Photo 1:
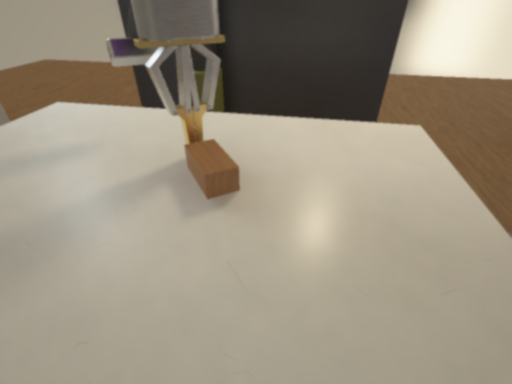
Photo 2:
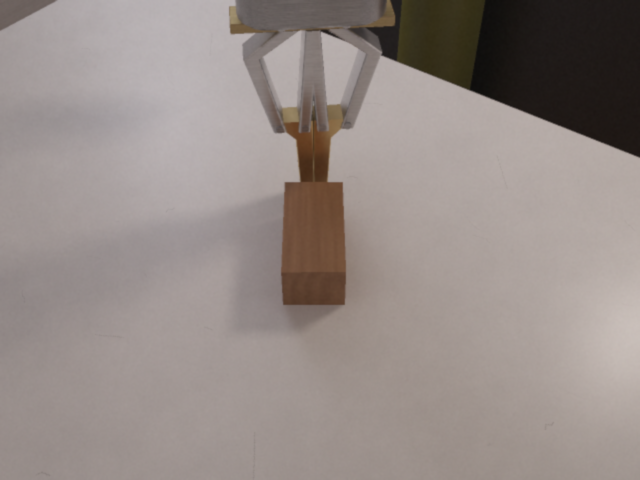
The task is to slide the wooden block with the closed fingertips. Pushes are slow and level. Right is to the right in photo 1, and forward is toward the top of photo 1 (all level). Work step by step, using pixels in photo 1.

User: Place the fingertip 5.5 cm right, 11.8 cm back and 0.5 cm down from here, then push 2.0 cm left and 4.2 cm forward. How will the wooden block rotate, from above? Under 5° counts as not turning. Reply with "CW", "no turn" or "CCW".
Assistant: Center of mass: [210, 166]
Path: [233, 209] to [216, 183]
Looking along the push, its line passes 0.3 cm left of the center of mass.
That leaves almost no lever to turn it.
Answer: no turn
